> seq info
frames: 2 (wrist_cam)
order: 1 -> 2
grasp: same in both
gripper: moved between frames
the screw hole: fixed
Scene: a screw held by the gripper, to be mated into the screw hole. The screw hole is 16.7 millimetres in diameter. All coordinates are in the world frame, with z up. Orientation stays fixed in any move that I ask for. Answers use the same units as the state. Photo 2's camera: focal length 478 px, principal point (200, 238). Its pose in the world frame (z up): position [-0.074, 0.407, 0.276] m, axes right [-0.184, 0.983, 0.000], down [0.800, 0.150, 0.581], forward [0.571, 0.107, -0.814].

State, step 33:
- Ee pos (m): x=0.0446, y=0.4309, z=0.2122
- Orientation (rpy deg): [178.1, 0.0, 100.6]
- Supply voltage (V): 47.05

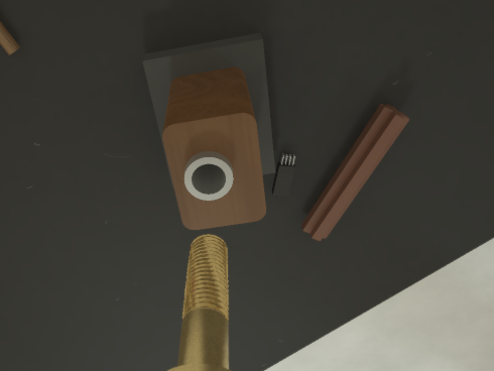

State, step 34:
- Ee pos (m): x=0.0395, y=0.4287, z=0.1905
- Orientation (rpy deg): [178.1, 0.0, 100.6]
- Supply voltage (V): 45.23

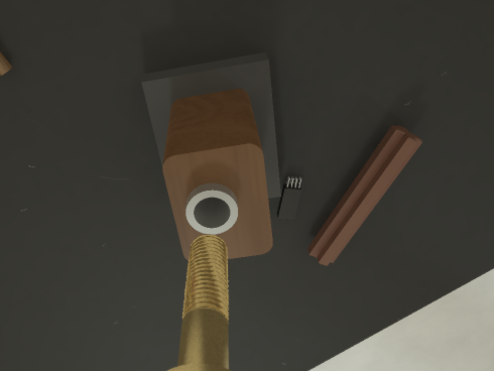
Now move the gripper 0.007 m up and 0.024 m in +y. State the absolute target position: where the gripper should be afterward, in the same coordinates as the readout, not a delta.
x=0.0395, y=0.4527, z=0.1975
